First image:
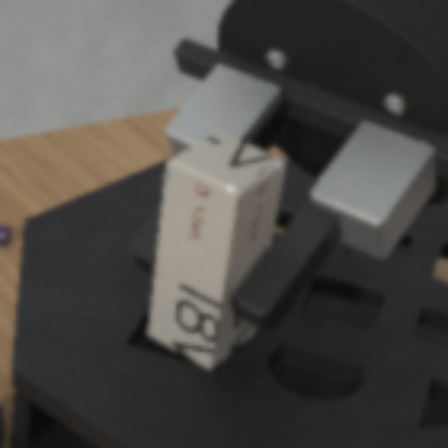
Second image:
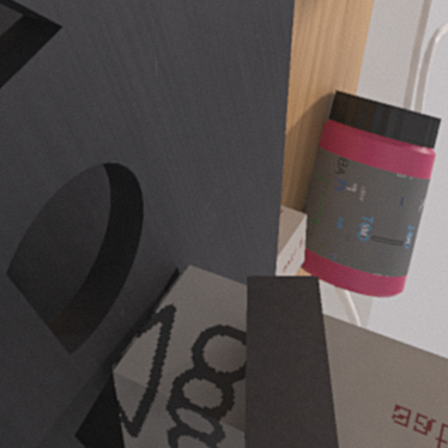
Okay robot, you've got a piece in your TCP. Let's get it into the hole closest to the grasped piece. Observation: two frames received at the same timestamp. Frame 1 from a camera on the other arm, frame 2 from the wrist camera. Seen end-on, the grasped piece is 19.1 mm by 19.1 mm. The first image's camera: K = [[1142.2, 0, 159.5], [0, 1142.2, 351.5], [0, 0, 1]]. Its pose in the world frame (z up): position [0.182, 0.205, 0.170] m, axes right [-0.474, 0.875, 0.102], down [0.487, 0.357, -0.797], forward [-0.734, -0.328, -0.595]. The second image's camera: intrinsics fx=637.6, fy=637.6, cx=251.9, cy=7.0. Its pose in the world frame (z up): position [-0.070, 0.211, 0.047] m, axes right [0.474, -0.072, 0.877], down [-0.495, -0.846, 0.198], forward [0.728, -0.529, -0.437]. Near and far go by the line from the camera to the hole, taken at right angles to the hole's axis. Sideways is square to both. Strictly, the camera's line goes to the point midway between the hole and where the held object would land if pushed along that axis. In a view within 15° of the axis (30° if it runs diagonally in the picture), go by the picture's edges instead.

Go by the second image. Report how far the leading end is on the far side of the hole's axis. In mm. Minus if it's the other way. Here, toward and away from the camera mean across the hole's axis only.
-4

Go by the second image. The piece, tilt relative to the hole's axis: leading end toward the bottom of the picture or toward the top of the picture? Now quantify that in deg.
4 degrees down

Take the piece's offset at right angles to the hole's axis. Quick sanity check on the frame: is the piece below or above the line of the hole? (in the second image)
Above

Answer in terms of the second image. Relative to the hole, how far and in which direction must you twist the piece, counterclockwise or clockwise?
Twist it 17° counterclockwise.

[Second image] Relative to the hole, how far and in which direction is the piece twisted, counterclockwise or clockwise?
It's twisted 17° clockwise.
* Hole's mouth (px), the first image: [186, 331]
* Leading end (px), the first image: [201, 336]
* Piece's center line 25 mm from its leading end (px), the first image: [213, 255]
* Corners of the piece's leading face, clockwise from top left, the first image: [153, 337], [194, 306], [249, 336], [209, 369]
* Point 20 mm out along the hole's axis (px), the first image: [196, 264]
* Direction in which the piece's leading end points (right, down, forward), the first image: [-0.09, 0.76, 0.65]
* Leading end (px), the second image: [155, 358]
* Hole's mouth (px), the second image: [151, 378]
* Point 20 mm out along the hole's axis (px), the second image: [271, 445]
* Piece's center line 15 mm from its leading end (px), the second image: [248, 399]
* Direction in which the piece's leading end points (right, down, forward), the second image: [-0.90, -0.15, 0.40]
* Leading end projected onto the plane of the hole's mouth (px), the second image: [150, 356]
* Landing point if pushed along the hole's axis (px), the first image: [201, 339]
